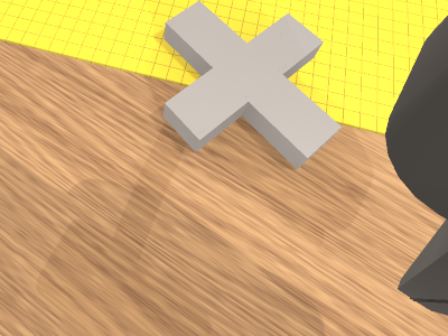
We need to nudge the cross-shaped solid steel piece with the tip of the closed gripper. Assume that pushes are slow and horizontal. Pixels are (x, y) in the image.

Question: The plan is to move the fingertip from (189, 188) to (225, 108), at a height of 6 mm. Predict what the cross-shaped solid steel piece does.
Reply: It slides, and turns clockwise by about 5° (seen from above).
